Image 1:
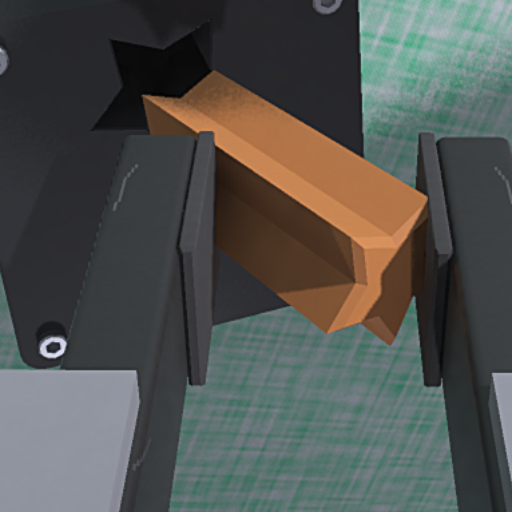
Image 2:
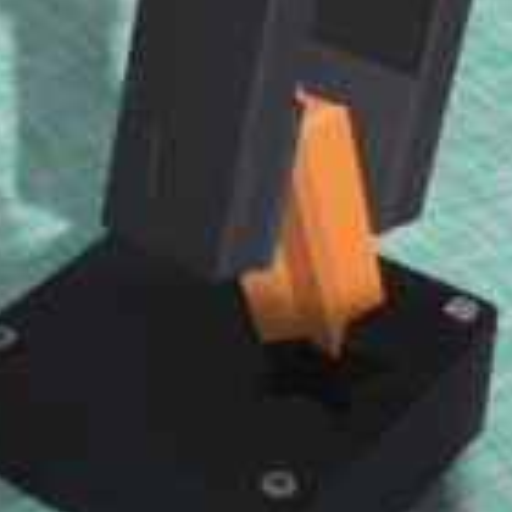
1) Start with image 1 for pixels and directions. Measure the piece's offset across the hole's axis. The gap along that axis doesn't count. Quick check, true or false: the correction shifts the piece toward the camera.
True
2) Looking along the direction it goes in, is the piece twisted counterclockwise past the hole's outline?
No.
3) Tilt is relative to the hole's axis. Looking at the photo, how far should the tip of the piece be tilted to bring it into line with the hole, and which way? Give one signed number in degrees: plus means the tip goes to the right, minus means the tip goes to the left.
20°
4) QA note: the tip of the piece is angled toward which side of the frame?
Left
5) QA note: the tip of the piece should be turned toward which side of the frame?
Right
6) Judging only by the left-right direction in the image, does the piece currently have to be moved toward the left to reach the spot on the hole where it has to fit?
No
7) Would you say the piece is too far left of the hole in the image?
Yes
